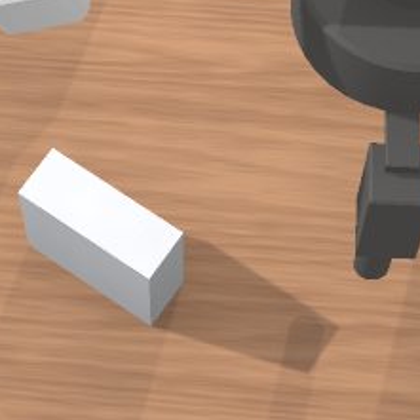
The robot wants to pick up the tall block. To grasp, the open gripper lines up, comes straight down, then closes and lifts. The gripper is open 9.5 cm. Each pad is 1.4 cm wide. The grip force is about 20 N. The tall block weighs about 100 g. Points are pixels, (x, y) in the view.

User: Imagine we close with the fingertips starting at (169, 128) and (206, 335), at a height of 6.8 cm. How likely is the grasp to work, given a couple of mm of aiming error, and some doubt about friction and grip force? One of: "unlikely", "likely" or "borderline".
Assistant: unlikely
